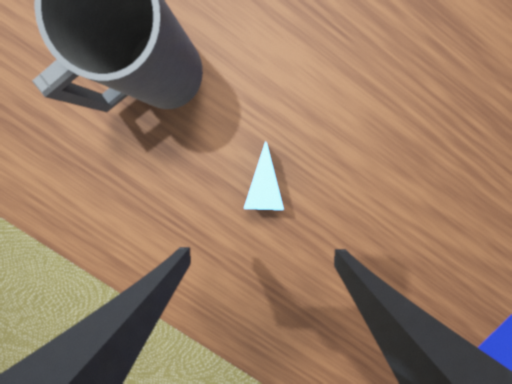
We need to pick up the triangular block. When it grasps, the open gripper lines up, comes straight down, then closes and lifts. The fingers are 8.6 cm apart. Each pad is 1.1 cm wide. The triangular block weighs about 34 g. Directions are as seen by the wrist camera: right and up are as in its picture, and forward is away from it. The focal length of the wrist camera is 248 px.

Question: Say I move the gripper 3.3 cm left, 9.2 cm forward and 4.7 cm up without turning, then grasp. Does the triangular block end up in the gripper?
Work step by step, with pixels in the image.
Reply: Open fingertips: [181, 183] and [269, 183]
Their height above the table: 0.7 cm
Way in: a finger hits the triangular block at [276, 194].
Answer: No

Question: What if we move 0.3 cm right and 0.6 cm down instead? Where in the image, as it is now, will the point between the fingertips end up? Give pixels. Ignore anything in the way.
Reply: [266, 265]

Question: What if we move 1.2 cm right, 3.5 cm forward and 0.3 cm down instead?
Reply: [277, 247]

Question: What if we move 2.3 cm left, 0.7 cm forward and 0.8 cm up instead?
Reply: [224, 239]

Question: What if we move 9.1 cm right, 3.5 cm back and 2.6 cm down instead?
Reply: [462, 333]

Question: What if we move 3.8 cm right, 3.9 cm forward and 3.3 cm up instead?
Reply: [310, 198]

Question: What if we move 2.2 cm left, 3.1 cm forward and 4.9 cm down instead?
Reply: [230, 313]

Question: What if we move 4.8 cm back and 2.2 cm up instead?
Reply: [264, 231]
